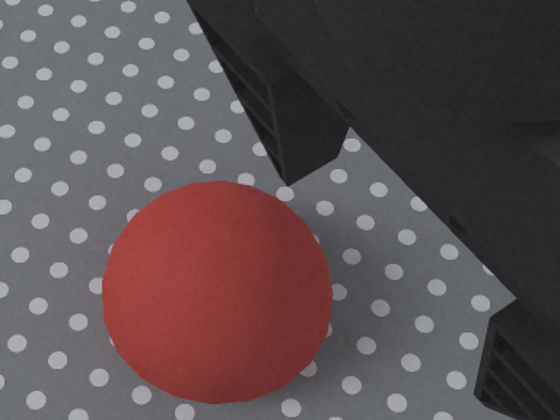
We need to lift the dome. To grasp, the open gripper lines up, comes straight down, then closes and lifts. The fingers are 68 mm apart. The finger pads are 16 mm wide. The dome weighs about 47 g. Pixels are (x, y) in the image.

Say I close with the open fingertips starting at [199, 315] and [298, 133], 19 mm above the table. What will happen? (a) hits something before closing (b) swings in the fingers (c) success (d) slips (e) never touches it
a
